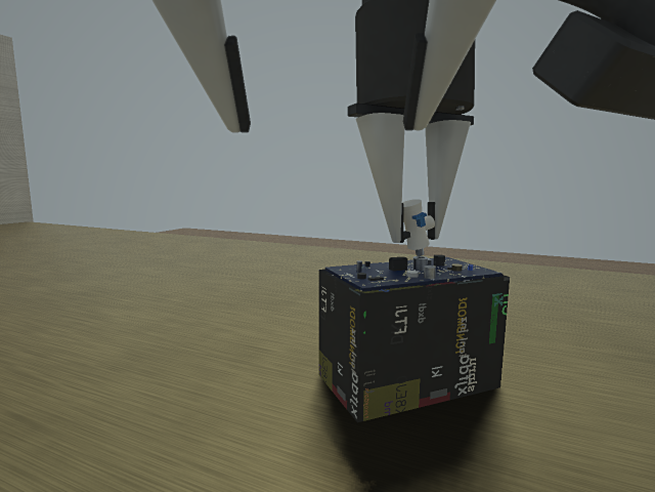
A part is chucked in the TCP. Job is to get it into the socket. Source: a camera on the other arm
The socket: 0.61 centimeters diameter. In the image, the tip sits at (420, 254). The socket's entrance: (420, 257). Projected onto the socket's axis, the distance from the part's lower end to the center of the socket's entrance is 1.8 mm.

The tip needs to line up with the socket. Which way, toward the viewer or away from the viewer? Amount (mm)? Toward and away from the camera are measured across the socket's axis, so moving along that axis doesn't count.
Unclear from this view: probably between 13.0 mm toward and 2.0 mm away. I'd look again from closer, or from another side.
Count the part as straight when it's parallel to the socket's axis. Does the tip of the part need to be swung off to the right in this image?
No.
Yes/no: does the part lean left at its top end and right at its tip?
yes
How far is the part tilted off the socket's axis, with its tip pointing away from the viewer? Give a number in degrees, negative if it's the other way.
12.8
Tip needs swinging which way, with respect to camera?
Toward the camera.
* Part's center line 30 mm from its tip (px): (411, 211)
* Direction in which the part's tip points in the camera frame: [0.25, 0.91, 0.32]
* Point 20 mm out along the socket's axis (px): (421, 227)
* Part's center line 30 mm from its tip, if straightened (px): (422, 209)
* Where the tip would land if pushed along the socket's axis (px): (420, 257)
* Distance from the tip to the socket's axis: 0.2 mm
